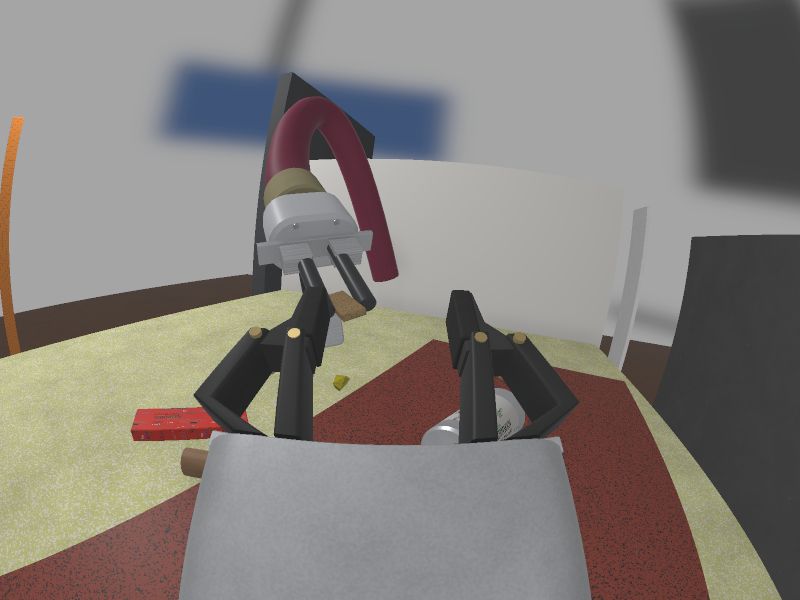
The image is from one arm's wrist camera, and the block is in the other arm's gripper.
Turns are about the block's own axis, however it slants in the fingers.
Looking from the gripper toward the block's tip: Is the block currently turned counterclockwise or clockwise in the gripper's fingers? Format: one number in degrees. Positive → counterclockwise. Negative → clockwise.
-7.1
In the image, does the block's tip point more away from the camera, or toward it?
Toward
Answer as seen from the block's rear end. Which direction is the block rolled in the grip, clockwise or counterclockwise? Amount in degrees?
7.1° clockwise
